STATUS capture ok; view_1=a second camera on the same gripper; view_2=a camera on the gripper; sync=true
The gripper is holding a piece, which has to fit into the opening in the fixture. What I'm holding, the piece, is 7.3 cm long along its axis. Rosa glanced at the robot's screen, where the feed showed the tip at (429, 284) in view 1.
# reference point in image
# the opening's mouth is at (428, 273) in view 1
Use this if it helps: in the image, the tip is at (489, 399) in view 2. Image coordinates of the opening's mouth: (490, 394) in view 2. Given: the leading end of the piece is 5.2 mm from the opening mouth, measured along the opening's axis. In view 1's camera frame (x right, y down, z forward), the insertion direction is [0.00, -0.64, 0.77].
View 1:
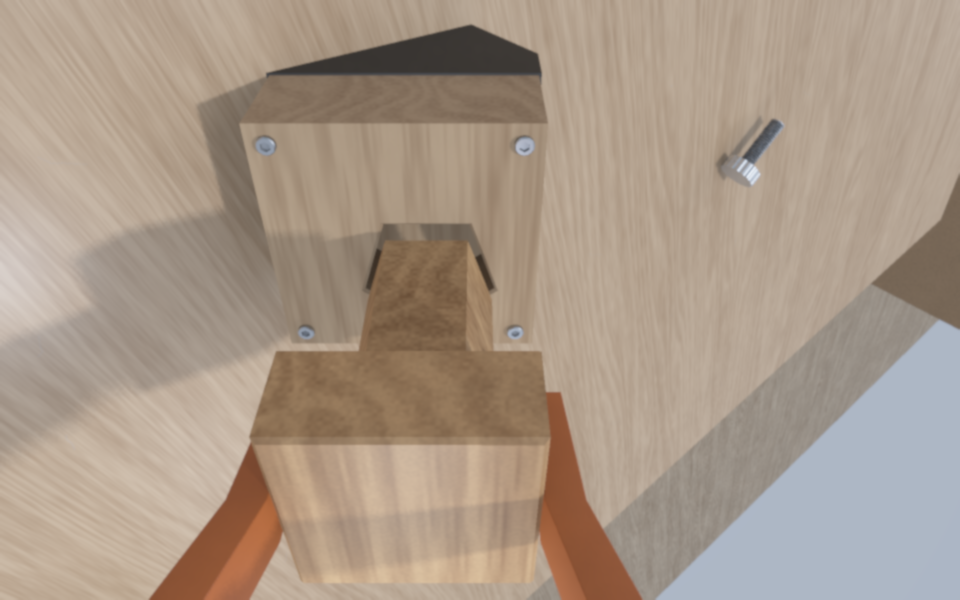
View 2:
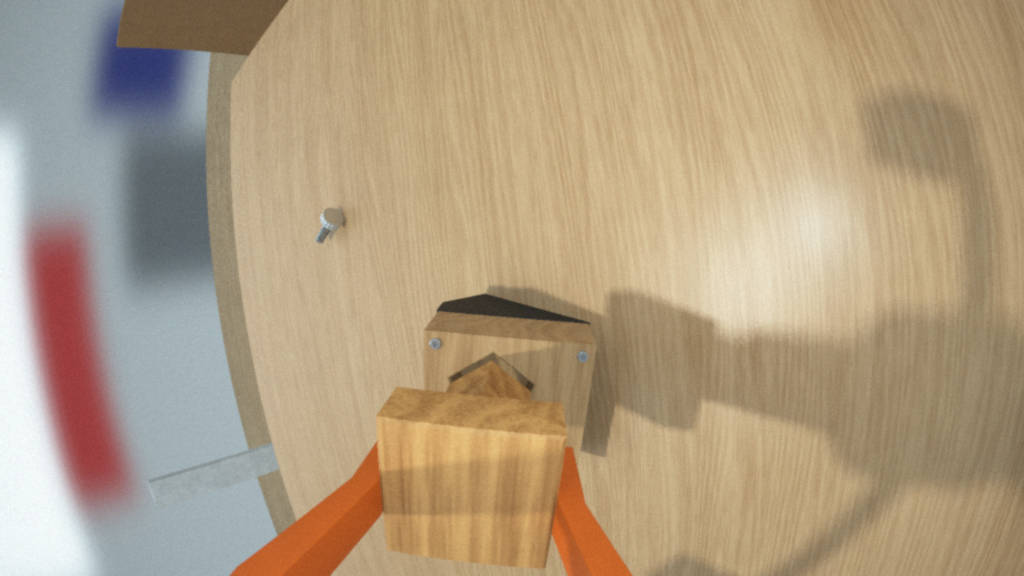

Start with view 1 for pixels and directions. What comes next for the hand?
It's lined up and straight, so slide it straight in.
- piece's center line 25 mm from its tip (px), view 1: (423, 348)
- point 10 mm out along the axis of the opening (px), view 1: (426, 295)
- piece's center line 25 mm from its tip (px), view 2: (483, 427)
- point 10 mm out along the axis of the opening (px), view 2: (488, 404)
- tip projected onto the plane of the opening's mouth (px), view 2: (490, 394)
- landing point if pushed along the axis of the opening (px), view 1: (430, 272)
